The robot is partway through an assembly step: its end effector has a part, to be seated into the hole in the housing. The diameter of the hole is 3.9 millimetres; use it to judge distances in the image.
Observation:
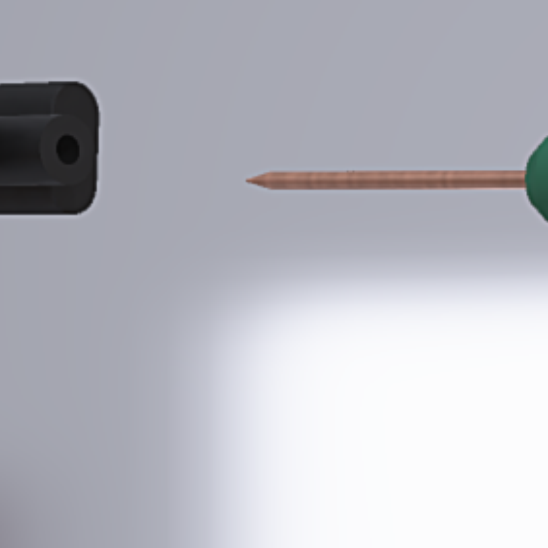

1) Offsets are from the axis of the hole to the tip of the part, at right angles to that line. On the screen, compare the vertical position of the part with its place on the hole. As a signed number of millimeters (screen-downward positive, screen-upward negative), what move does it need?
-4.3 mm
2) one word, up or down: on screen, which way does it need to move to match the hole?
up
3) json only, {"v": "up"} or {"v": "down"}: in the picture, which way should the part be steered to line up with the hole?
{"v": "up"}
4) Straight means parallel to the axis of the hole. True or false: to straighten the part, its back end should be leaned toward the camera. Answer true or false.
true
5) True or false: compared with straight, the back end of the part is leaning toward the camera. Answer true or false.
false
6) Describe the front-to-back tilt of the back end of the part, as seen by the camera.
Leaning away from the camera
